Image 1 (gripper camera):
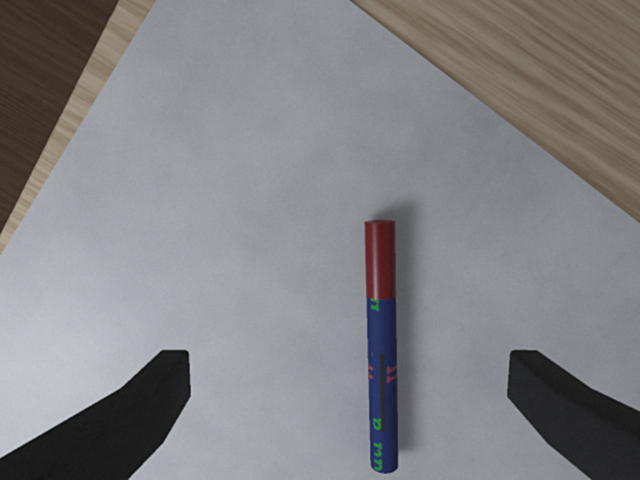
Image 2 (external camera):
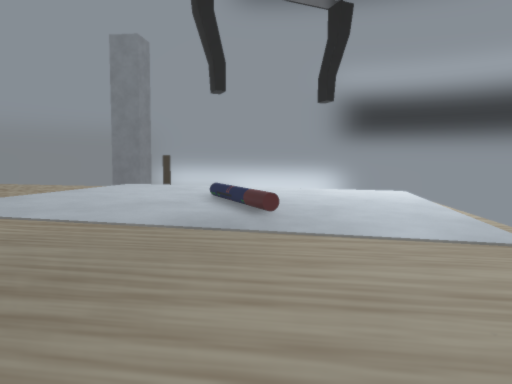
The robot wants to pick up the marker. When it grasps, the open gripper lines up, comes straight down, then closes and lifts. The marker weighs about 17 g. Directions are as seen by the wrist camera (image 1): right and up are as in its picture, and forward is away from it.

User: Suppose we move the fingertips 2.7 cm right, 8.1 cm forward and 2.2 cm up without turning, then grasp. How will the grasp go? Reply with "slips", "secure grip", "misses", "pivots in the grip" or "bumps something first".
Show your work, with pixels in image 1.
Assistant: Open fingertips: [289, 281] and [491, 281]
Their height above the table: 1.9 cm
Way in: clear.
Between the pads: nothing. They close 0.3 cm short of it.
Answer: misses

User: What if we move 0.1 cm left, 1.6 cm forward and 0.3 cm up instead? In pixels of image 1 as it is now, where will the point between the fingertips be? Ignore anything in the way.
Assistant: [344, 352]

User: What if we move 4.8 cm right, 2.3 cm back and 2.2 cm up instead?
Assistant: [532, 318]

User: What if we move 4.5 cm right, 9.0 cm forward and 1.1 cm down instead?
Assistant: [423, 342]

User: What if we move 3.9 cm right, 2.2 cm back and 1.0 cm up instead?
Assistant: [498, 363]

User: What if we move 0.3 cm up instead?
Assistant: [349, 365]

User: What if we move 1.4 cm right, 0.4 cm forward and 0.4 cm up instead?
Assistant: [389, 358]

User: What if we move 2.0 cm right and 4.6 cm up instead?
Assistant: [409, 231]
